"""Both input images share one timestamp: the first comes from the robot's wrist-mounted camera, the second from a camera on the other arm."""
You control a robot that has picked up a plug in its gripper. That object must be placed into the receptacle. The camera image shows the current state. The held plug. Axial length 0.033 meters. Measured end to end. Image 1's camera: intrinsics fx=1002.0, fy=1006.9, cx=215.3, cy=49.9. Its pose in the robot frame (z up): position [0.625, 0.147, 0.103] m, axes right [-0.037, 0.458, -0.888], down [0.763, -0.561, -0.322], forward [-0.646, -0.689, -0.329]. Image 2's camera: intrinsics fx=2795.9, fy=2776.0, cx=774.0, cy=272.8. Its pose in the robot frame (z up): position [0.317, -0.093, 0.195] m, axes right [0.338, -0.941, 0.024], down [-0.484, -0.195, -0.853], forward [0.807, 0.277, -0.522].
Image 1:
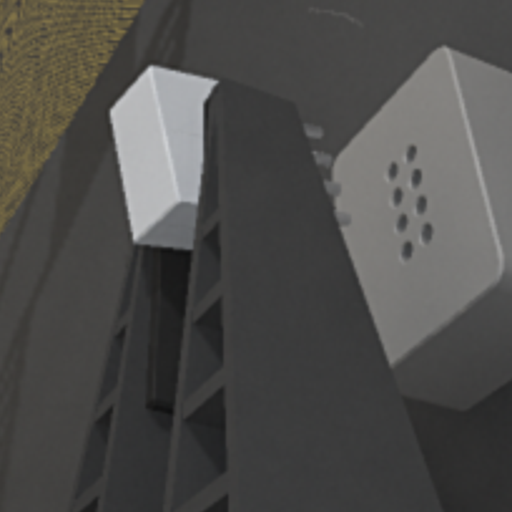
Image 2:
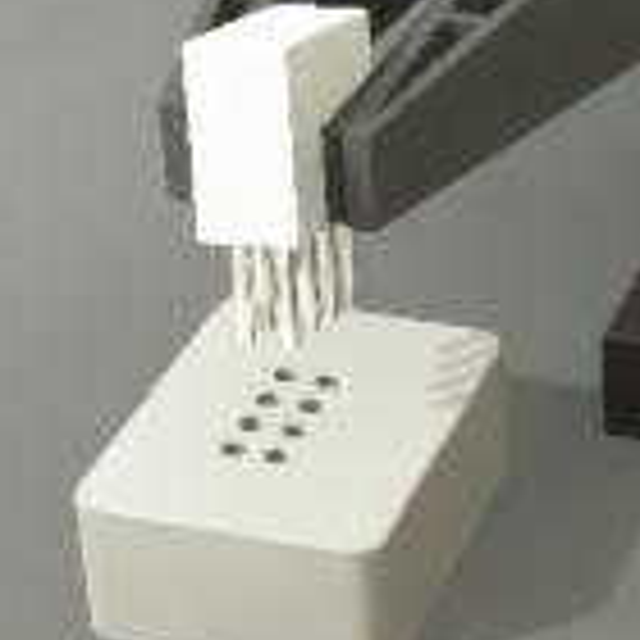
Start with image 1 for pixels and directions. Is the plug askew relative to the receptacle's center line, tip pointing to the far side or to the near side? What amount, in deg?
15 degrees to the far side

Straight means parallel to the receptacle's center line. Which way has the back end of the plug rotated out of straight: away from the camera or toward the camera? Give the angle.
Toward the camera, 15°

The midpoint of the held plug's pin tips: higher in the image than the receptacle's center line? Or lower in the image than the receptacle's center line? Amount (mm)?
1.4 mm lower

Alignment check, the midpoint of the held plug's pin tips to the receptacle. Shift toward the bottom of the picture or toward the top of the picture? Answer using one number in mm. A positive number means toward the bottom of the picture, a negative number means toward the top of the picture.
-1.4

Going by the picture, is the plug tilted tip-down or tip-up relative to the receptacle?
tip-up

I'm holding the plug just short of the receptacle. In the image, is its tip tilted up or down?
Up

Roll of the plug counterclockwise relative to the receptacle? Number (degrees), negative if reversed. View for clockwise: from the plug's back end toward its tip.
-2

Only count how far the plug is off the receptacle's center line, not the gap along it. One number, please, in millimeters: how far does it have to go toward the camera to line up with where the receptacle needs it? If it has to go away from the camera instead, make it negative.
+3.3 mm

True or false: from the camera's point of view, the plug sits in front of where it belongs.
False
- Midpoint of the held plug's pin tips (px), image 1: [322, 183]
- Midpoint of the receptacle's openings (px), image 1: [407, 201]
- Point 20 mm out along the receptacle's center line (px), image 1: [296, 164]
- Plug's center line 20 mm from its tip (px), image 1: [217, 165]
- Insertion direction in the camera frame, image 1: [0.89, 0.32, 0.33]
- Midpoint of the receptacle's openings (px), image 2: [282, 413]
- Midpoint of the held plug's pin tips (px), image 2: [299, 323]
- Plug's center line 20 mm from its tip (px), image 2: [286, 144]
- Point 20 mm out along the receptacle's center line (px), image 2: [270, 260]
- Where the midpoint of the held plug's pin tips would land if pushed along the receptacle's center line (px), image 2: [307, 424]
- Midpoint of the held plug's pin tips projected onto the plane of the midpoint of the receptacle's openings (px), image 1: [394, 207]
